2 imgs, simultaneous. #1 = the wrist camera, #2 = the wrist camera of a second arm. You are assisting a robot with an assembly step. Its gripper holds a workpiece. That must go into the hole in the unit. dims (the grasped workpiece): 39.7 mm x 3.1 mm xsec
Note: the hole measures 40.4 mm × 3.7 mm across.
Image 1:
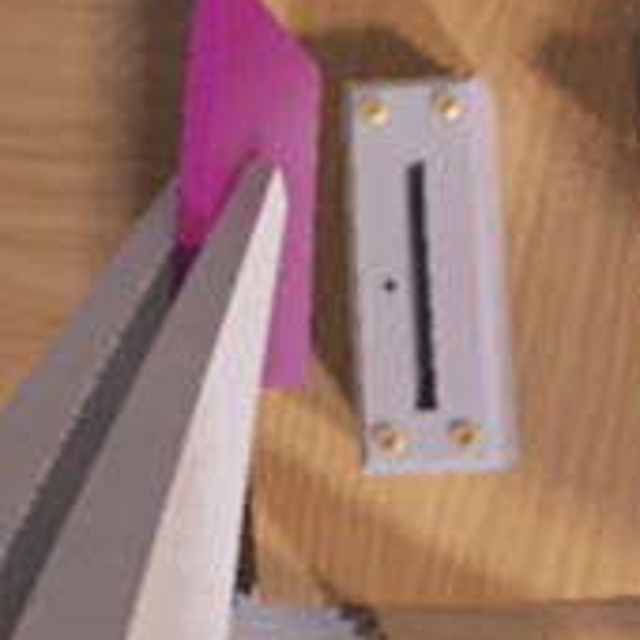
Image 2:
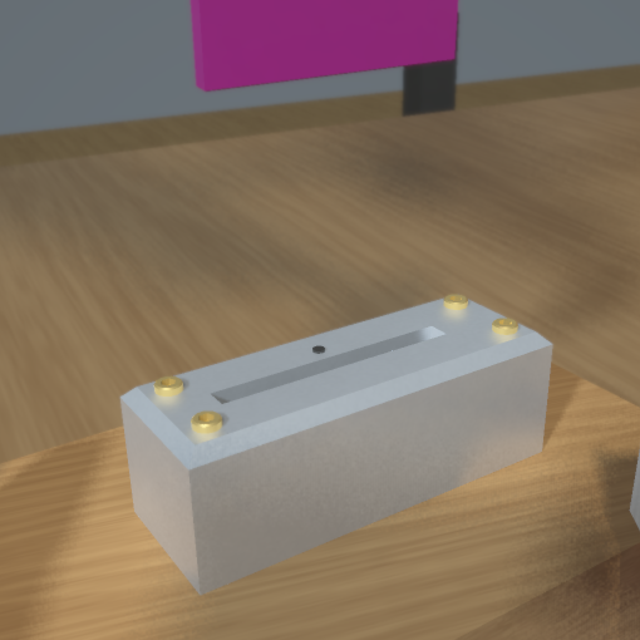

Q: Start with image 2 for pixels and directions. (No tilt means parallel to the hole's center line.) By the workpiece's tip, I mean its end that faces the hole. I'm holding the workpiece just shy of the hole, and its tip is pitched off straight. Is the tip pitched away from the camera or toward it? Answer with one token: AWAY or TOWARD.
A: AWAY
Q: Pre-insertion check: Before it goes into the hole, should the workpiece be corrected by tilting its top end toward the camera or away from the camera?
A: Its top end should be tilted 4° away from the camera.
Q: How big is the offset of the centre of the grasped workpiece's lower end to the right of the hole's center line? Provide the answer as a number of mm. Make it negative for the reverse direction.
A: 0.1
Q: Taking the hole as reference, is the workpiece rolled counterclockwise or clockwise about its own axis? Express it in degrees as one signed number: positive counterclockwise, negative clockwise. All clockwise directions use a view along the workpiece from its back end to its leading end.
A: -4
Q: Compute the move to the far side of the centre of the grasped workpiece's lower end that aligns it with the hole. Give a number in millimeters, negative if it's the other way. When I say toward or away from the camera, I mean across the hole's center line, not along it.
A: -8.4
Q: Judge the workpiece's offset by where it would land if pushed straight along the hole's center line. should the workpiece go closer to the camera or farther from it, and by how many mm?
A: closer to the camera, 8.4 mm
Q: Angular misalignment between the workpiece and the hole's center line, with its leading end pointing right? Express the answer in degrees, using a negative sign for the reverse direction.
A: -1
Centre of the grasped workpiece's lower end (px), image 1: [301, 224]
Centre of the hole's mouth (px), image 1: [419, 285]
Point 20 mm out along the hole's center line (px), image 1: [392, 274]
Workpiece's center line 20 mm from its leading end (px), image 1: [259, 203]
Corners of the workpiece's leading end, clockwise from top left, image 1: [298, 70], [321, 71], [308, 383], [284, 382]
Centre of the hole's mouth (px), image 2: [335, 361]
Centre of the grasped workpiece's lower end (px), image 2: [332, 73]
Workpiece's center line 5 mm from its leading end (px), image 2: [332, 36]
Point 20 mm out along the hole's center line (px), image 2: [333, 236]
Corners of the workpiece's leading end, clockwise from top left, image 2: [196, 87], [442, 56], [454, 60], [204, 92]
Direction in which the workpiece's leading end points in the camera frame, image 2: [0.00, 0.88, 0.48]
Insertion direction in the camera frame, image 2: [0.01, 0.90, 0.43]
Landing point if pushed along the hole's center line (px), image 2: [335, 338]
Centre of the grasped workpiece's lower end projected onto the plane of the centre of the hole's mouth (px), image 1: [375, 258]
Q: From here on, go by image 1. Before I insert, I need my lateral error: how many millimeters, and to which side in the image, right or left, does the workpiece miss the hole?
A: 7.3 mm, left
